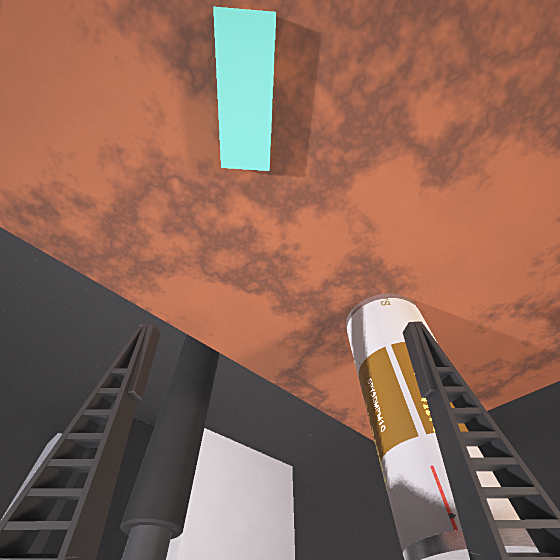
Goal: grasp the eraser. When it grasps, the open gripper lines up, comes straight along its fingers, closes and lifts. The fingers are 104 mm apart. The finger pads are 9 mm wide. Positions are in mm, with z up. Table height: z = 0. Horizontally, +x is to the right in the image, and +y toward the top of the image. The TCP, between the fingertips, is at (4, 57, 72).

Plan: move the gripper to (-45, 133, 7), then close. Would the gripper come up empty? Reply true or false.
false
